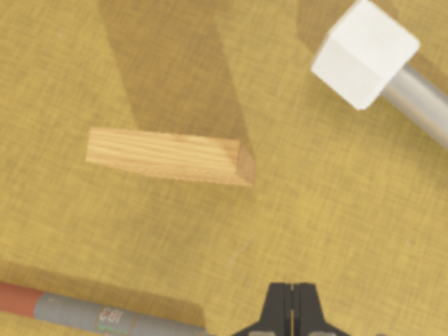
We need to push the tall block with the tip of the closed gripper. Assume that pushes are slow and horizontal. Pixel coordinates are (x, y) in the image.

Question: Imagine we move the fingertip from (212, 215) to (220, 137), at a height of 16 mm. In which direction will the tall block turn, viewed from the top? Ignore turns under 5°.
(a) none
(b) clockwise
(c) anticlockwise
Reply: c

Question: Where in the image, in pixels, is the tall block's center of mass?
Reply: (188, 162)

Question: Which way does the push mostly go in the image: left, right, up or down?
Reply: up
